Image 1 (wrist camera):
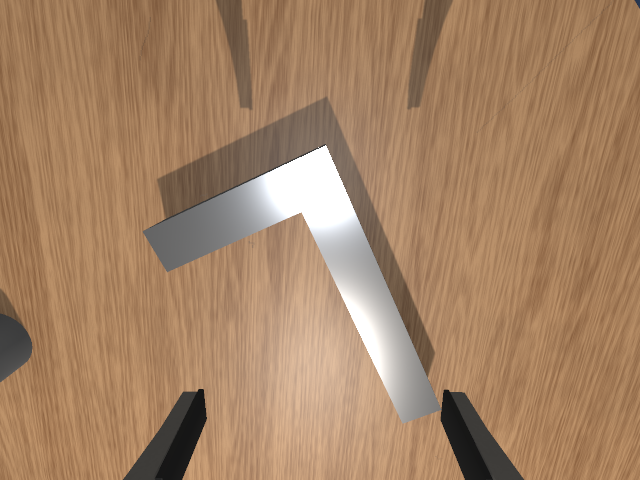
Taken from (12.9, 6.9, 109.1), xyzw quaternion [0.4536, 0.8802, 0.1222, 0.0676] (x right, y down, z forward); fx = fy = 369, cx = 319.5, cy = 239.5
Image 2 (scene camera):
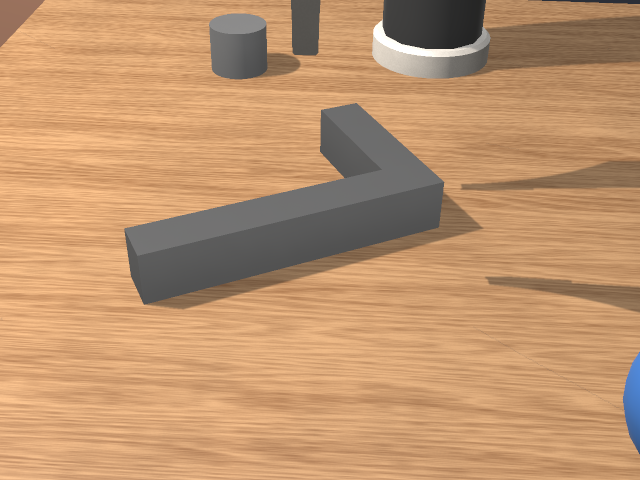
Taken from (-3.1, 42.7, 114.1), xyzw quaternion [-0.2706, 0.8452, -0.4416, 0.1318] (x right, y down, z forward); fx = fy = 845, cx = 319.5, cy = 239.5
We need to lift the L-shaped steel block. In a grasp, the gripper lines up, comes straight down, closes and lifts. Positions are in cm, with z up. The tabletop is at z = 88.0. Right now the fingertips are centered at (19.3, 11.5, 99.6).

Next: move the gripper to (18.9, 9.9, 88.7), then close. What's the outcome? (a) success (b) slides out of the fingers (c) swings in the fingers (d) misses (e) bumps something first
e

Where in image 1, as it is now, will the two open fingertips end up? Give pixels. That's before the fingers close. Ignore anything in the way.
(243, 253) and (367, 253)

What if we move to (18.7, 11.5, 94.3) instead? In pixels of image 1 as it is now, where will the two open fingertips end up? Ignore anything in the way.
(248, 310) and (412, 310)
